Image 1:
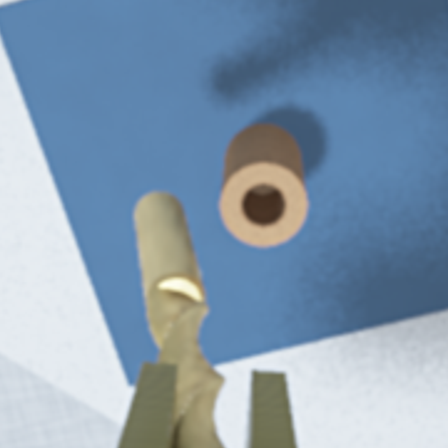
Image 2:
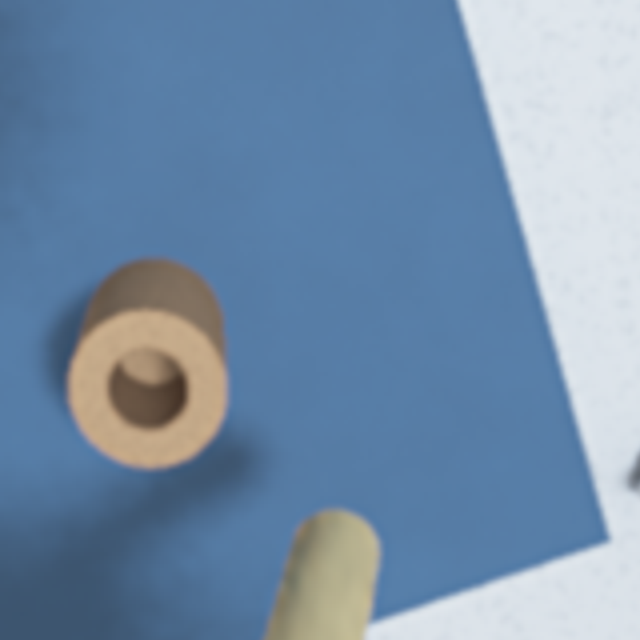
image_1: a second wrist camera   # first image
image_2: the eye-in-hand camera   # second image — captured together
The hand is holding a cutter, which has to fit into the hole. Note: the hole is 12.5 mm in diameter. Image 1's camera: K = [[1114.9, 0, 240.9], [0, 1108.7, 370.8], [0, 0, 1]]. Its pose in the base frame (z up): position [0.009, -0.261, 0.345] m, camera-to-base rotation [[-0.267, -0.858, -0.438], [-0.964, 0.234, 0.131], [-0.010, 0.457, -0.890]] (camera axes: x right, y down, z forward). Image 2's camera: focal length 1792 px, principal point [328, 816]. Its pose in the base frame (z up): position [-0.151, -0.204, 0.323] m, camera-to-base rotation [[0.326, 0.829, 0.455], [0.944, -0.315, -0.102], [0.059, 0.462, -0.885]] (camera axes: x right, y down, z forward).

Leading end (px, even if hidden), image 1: [159, 213]
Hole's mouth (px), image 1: [263, 205]
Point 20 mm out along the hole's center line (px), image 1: [264, 230]
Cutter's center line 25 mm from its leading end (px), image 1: [166, 250]
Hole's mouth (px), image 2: [148, 390]
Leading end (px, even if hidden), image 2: [335, 549]
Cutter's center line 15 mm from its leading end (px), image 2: [327, 588]
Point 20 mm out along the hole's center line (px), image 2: [144, 425]
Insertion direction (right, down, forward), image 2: [-0.06, -0.46, 0.88]
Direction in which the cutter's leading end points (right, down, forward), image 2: [0.08, -0.47, 0.88]
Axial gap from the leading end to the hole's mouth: 43.6 mm
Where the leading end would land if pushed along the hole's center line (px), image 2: [318, 458]
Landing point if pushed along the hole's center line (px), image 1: [171, 161]
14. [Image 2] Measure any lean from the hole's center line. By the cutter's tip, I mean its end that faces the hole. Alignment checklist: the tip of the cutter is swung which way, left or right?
right
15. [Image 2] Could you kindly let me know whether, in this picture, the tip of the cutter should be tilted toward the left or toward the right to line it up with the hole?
The tip should be tilted toward the left.
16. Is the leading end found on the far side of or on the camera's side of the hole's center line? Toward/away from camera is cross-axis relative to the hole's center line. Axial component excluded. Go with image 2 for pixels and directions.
Far side
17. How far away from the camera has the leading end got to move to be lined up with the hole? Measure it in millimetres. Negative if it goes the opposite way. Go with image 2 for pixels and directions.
-11.6
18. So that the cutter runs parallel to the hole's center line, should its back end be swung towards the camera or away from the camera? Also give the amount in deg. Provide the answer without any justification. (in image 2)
0°
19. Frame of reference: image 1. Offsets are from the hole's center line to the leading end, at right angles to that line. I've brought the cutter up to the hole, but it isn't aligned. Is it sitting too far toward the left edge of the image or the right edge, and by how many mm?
The left edge, 26.6 mm
